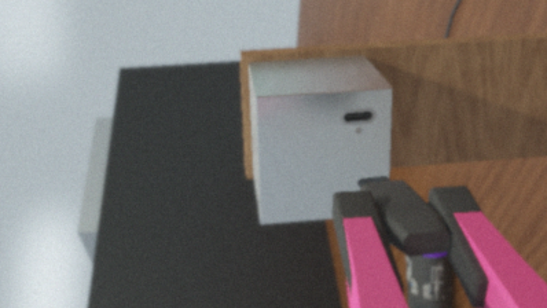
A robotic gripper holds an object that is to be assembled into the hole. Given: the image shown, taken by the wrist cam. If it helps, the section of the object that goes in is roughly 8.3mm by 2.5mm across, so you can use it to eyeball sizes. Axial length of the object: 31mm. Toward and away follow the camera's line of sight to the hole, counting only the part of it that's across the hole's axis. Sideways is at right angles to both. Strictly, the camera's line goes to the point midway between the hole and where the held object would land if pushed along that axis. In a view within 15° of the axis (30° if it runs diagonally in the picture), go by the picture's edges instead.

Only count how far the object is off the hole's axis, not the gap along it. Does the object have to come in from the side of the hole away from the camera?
Yes
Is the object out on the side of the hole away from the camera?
Yes
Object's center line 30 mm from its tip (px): (424, 240)
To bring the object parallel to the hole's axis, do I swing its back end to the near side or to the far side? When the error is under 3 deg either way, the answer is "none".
Far side
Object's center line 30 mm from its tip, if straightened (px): (416, 260)
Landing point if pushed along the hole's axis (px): (349, 138)
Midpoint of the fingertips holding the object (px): (399, 200)
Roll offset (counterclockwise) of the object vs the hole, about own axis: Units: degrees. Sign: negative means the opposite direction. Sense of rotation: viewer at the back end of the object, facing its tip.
0
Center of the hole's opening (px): (358, 116)
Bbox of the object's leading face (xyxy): [357, 175, 388, 187]
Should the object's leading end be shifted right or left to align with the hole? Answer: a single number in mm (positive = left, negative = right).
-5.5
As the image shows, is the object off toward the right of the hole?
No
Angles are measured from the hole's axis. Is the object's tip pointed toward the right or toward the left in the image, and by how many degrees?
Toward the left, 6°
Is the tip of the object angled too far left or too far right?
Too far left
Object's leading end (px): (373, 181)
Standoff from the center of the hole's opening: 23.8 mm
